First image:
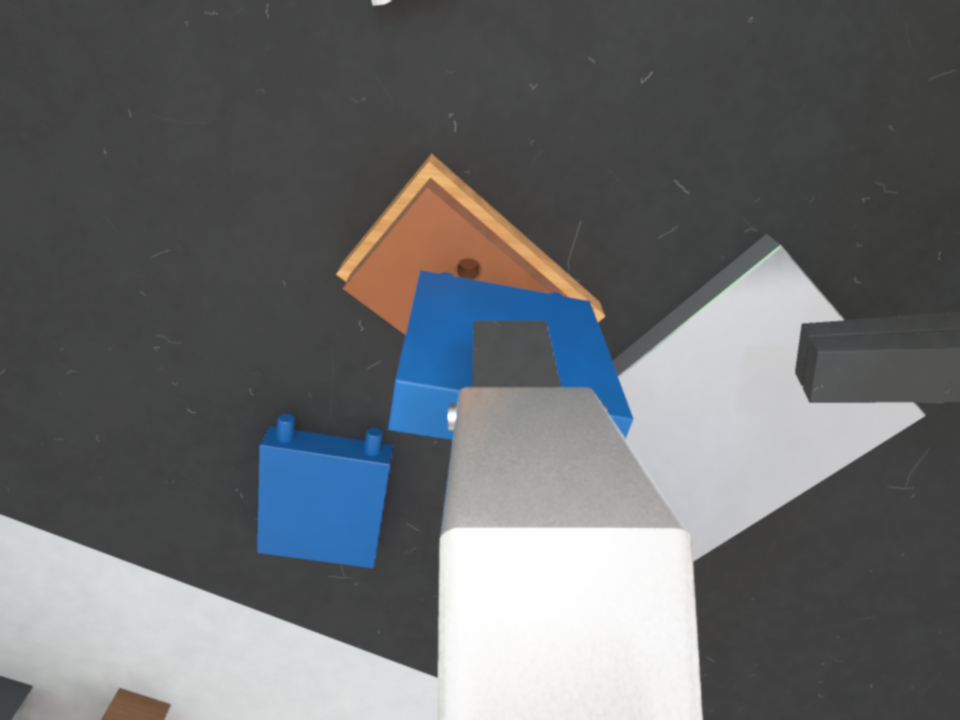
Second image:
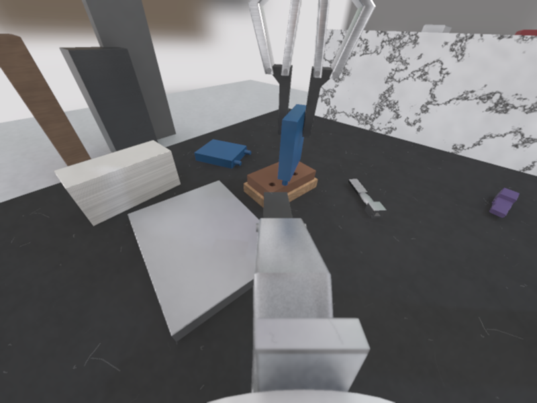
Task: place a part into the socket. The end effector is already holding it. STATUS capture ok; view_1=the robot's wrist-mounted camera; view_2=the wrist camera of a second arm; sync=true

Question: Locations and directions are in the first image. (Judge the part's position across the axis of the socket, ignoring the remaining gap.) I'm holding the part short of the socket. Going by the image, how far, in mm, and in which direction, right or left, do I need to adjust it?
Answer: 3 mm, right

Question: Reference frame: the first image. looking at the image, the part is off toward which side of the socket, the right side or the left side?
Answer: the left side

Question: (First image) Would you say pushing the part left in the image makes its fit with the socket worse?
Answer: Yes

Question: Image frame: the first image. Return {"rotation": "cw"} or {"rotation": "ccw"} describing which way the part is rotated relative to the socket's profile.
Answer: {"rotation": "ccw"}

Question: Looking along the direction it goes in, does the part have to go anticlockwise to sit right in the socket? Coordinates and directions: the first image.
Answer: No

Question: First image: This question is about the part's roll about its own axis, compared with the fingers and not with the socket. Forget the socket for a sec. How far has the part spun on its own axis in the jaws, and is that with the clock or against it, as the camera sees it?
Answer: 11 degrees with the clock

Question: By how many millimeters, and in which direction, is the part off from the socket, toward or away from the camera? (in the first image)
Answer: 7 mm toward the camera
